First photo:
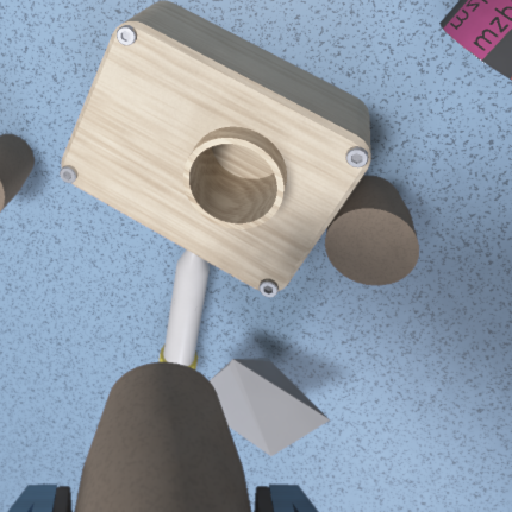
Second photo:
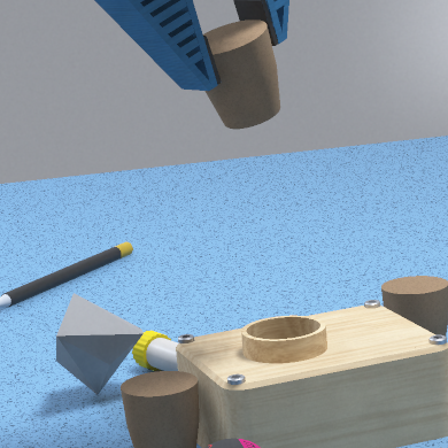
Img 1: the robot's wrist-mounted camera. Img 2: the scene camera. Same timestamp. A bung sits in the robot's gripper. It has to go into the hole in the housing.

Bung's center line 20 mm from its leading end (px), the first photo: [163, 503]
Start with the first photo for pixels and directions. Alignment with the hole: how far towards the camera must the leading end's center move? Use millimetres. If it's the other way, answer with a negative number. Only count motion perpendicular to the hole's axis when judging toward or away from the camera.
4
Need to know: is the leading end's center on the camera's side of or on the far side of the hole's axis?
Far side
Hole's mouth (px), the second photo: [283, 327]
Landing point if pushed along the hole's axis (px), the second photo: [270, 327]
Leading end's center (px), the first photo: [163, 406]
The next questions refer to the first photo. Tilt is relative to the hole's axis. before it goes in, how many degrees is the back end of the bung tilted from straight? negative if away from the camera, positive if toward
+6°
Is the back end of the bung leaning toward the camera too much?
Yes
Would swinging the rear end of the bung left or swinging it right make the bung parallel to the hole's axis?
Left
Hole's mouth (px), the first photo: [232, 184]
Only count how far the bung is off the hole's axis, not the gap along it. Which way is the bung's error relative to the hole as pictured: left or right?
Right
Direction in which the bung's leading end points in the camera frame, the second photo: [0.31, 0.84, 0.45]
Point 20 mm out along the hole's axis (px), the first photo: [219, 215]
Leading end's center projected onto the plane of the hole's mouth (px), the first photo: [239, 198]
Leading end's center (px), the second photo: [252, 115]
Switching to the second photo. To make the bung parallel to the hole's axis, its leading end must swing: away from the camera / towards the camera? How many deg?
Towards, 13 degrees
